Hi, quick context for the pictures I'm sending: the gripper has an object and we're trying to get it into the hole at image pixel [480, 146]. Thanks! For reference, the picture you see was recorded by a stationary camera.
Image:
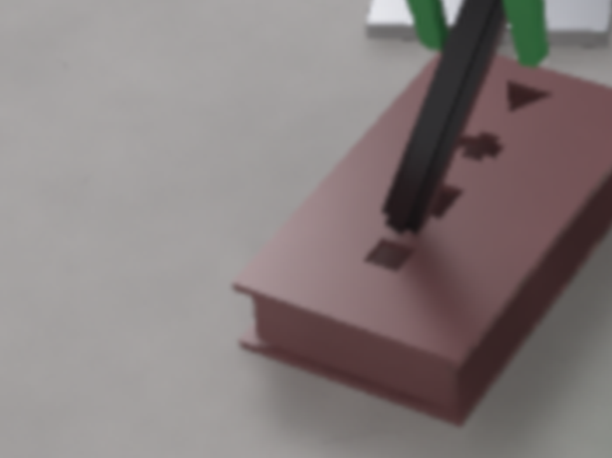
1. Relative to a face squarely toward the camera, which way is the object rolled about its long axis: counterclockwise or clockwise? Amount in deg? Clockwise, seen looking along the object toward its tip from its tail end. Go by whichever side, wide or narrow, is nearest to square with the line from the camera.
Unclear from this view: somewhere between 34 degrees clockwise and 3 degrees clockwise. A closer look or another angle would help.
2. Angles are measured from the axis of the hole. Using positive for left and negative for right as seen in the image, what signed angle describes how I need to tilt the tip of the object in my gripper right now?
-17°
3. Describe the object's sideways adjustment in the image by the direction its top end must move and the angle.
Left, 17°
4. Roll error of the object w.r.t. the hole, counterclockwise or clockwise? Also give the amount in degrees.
Unclear from this view: probably between 15 degrees clockwise and 16 degrees counterclockwise. A closer look or another angle would help.
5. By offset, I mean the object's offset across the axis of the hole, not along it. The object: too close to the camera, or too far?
Too close
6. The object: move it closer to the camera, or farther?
Farther
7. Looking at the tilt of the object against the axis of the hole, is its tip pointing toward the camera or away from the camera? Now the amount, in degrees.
Away, 9 degrees
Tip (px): (403, 218)
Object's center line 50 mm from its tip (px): (466, 60)
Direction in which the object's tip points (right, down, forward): [-0.21, 0.67, 0.71]
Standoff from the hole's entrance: 3.3 mm
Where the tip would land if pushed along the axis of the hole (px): (404, 229)
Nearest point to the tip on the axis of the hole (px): (480, 134)
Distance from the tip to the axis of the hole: 32.9 mm
